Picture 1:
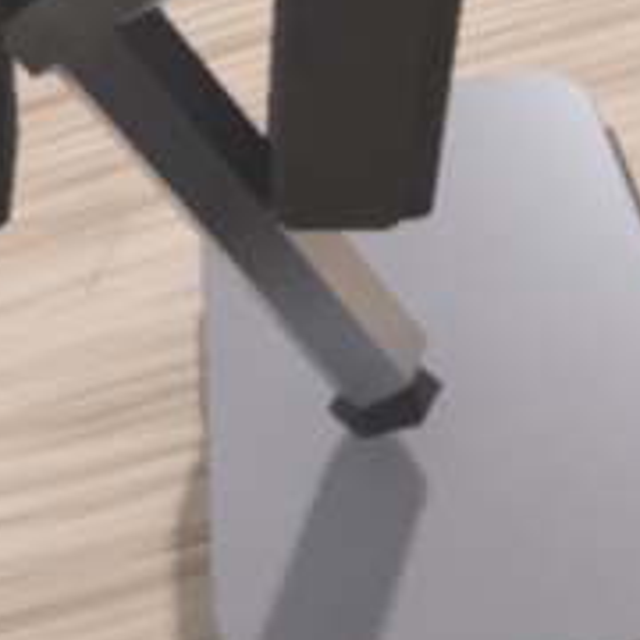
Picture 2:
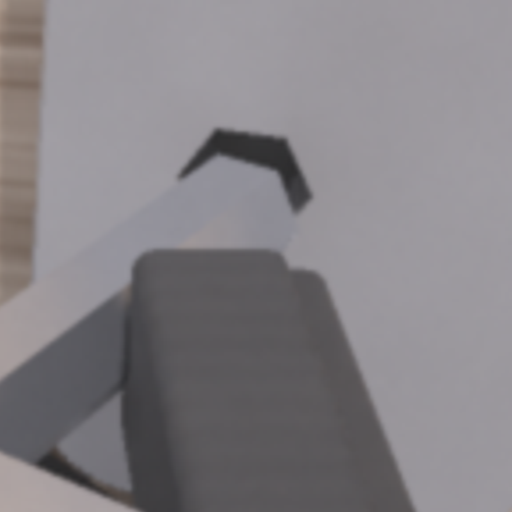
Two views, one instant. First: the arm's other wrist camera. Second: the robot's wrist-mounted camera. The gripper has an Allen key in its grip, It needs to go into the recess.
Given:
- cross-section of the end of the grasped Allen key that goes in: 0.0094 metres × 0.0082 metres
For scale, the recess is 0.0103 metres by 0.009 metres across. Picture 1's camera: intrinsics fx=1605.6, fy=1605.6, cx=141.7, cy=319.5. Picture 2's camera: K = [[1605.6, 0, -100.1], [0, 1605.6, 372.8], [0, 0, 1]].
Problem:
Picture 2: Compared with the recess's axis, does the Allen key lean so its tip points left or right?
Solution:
right
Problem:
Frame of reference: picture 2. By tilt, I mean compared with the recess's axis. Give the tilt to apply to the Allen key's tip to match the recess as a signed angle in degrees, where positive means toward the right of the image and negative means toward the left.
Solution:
-19°
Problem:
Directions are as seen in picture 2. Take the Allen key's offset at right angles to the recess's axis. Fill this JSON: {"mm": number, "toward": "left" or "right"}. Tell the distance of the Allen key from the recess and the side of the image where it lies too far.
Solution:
{"mm": 1, "toward": "right"}
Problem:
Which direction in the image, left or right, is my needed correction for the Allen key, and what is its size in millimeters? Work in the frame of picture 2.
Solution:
Left, 1 mm
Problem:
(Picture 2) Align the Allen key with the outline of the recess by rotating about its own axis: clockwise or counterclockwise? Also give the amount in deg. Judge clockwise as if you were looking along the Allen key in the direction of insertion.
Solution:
0°
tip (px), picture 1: (383, 368)
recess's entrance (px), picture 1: (384, 397)
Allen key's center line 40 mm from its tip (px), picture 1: (96, 28)
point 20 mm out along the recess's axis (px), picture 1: (330, 216)
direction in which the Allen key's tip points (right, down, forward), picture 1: [0.60, 0.63, 0.50]
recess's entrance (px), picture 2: (243, 187)
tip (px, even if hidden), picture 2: (244, 211)
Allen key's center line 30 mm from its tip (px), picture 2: (15, 386)
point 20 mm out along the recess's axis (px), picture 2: (196, 317)
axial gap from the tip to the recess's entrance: 3 mm
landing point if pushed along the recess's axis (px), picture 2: (251, 191)
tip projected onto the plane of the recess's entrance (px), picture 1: (392, 397)
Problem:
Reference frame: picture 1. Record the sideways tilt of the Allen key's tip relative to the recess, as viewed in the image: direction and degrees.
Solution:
Right, 19°
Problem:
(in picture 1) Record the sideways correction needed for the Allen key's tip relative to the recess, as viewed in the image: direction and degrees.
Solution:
Left, 19°
